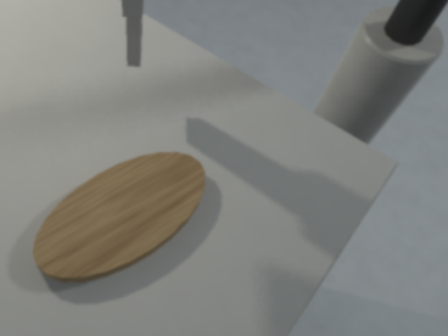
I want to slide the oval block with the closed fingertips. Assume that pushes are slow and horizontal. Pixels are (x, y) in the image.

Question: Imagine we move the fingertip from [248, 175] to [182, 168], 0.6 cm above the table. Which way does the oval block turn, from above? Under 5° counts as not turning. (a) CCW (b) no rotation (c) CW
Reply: a
